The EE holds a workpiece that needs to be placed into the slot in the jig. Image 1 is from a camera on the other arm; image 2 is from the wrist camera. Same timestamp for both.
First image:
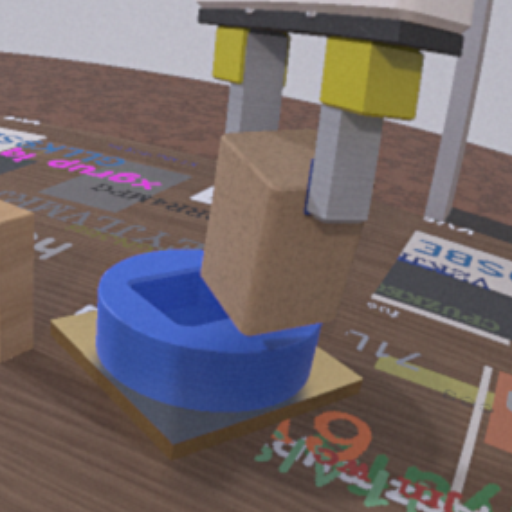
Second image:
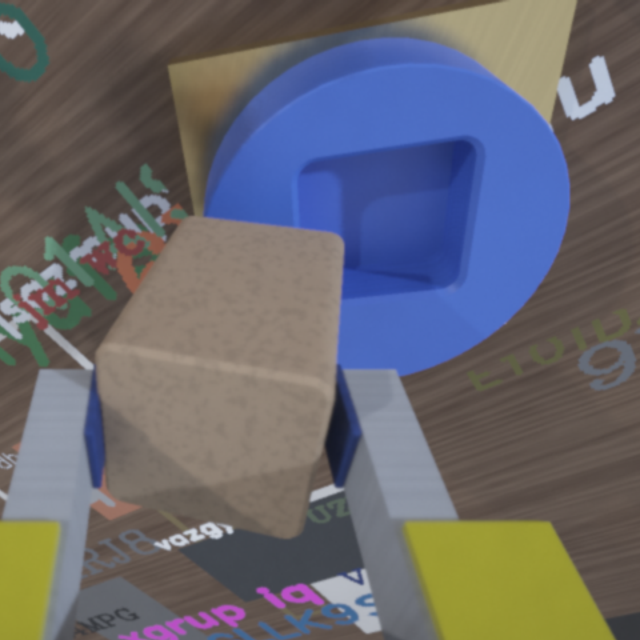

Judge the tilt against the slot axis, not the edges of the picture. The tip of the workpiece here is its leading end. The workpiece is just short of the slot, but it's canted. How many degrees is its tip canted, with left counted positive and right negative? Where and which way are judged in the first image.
+2°
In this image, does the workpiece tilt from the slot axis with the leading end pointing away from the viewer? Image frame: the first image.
yes
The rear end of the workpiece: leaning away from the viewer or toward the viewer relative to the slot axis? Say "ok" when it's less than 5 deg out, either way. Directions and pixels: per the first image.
toward
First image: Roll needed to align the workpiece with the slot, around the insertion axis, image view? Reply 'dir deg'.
ccw 11
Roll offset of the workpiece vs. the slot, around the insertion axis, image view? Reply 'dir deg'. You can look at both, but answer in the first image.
cw 11
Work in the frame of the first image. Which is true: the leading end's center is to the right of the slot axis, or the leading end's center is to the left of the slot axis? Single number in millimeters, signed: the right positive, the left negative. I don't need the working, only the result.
26
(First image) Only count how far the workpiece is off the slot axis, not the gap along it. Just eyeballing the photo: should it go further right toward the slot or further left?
It should go further left.
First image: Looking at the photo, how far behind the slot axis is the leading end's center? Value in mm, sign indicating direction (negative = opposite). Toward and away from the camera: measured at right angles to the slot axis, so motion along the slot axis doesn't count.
-21
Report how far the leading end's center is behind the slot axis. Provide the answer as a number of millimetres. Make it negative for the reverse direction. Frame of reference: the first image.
-21
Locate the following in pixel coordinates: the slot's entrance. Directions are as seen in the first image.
(196, 293)
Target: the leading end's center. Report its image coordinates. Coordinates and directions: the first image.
(267, 296)
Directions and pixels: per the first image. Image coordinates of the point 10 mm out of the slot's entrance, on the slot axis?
(199, 270)
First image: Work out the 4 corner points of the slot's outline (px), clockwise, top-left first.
(126, 281), (207, 266), (268, 306), (184, 326)
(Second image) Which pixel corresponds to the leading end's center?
(253, 295)
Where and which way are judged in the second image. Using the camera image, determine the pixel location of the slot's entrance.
(382, 232)
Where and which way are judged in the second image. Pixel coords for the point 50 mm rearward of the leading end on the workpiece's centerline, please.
(209, 432)
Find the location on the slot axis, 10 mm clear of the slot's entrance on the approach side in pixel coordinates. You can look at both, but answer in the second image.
(391, 252)
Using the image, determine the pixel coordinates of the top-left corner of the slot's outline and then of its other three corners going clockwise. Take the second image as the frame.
(296, 166), (481, 139), (458, 290), (304, 306)
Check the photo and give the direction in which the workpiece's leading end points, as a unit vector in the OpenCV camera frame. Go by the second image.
[0.26, -0.57, 0.78]
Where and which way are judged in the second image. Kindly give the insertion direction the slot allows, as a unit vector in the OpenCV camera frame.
[0.09, -0.65, 0.76]
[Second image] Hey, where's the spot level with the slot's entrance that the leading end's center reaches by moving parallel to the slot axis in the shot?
(251, 267)
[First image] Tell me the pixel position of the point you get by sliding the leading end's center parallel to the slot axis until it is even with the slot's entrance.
(261, 329)
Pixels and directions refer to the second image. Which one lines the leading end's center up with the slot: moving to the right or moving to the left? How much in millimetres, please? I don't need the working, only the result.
right, 33 mm
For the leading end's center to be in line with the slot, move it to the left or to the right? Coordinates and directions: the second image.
right
